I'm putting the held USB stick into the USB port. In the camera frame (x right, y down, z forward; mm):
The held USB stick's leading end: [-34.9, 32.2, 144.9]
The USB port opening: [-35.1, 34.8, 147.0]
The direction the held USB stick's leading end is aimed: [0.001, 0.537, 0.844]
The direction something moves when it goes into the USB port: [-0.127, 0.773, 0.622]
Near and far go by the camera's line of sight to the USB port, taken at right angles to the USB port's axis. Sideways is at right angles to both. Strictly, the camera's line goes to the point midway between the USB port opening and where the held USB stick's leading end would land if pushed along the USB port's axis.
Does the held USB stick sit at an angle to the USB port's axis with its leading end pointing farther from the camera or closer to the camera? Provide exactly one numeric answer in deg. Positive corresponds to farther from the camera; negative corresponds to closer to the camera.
17
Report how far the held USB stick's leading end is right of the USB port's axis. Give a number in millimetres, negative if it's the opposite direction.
-0.3
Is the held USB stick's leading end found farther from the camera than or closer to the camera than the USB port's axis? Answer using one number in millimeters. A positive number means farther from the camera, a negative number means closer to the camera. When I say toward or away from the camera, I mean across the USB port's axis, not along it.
0.2
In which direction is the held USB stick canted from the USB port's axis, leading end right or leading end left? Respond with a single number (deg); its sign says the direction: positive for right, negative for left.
11
